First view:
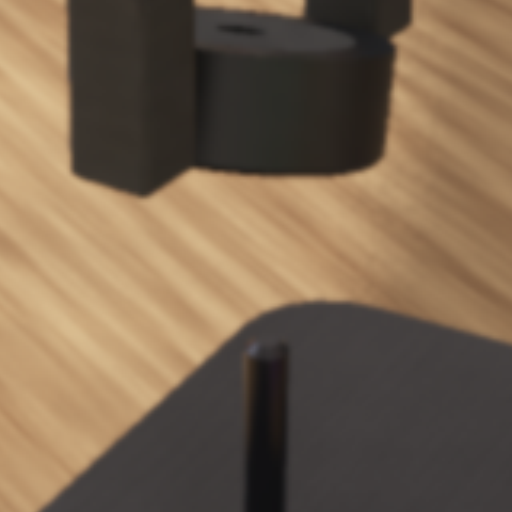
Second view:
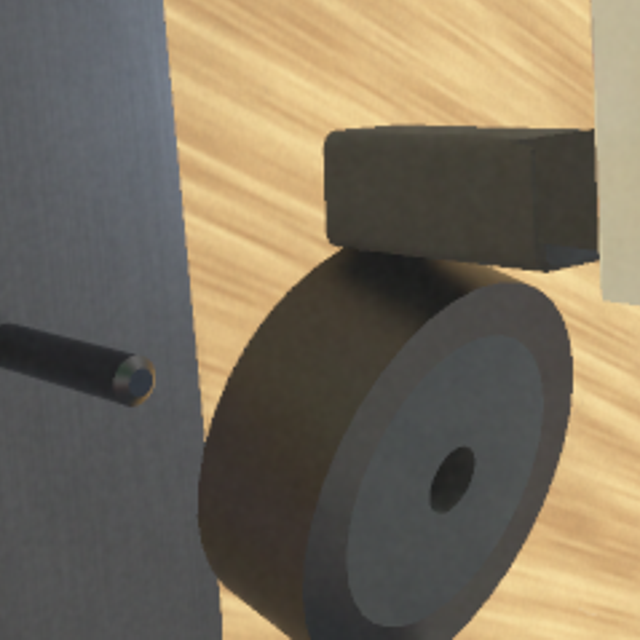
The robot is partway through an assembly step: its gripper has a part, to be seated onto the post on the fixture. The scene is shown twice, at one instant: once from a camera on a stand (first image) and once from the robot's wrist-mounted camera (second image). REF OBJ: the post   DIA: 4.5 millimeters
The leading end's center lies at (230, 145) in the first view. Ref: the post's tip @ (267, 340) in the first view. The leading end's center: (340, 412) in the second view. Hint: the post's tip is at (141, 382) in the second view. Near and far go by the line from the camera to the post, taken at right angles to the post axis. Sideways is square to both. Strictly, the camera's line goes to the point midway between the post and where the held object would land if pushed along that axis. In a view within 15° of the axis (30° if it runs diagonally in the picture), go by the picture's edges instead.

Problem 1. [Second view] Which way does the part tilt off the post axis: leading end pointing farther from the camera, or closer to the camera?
closer
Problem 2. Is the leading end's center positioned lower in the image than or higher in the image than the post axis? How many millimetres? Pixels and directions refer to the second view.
higher, 1.8 mm
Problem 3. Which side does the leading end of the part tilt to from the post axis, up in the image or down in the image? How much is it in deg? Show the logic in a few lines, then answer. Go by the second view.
Leading end at (340, 412)
10 mm back along its center line: (435, 469)
If it were straight, that would be at (432, 436)
The difference has a component of 31.5 px down in the image
At about 14.04 px/mm, that's 31.5 / 14.04 = 2.2 mm
Its back end leans asin(2.2 / 10) = 13° that way, so its leading end points up in the image
Answer: up, 13 degrees
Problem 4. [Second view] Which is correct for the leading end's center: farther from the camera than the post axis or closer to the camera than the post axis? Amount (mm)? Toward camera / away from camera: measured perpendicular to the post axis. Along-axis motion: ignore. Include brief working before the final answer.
The second view: leading end at (340, 412), post at (141, 382)
The first view: leading end at (230, 145), post at (267, 340)
Let g be the gap along the axis, d the offset away from the second view's camera, and s the offset downward in the second view
s ≈ -1.8 mm
In the second view it looks 15.9 mm out along the axis: 0.59 g + 0.8 d + 0.01 s = 15.9
In the first view it looks 19.3 mm out along the axis: 0.86 g + 0.42 d + 0.29 s = 19.3
Solving: g = 20.8 mm, d = 4.5 mm
Answer: farther, 4.5 mm
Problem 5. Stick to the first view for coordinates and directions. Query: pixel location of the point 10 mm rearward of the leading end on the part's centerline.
(240, 46)
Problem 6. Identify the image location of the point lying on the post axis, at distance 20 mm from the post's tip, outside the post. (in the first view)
(270, 164)
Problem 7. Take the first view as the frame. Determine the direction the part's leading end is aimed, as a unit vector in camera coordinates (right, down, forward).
[-0.10, 0.98, 0.16]
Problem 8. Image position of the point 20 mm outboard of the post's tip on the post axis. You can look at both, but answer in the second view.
(288, 423)
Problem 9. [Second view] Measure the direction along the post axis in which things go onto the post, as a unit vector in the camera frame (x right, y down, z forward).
[-0.70, 0.04, 0.71]
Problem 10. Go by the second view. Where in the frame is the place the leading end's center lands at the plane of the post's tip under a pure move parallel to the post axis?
(184, 372)
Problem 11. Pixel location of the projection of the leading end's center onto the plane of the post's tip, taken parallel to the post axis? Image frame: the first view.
(228, 326)
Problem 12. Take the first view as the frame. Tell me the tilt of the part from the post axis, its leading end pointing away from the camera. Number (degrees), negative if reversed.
-15
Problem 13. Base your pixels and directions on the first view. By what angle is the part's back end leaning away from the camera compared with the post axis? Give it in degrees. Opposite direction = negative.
15
